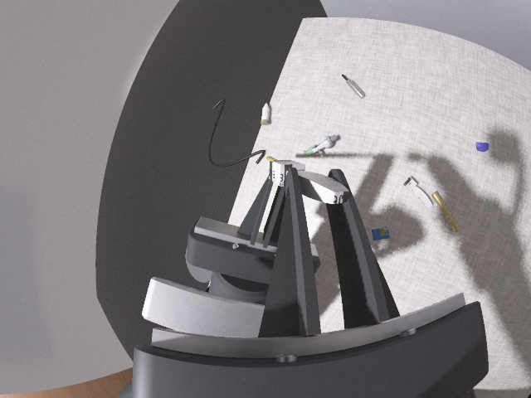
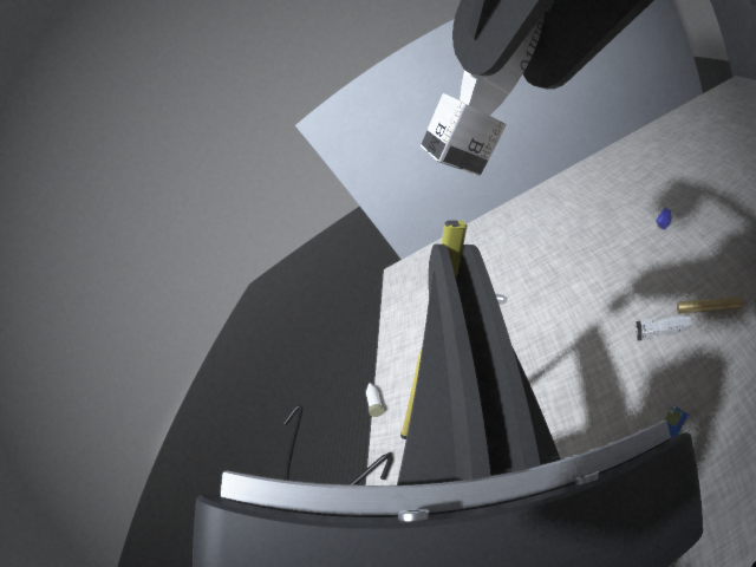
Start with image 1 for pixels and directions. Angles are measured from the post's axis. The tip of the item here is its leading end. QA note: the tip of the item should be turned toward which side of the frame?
Right

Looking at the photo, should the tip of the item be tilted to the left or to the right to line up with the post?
To the right.

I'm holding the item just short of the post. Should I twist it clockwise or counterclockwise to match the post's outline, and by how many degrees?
Clockwise, 15 degrees.

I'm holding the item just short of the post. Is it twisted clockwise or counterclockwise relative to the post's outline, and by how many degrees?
Counterclockwise, 15 degrees.

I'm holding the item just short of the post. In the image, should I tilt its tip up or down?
Down

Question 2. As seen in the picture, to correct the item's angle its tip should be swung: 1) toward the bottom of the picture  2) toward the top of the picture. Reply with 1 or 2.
1

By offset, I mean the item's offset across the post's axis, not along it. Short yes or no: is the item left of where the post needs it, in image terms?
Yes

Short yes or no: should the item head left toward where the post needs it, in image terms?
No
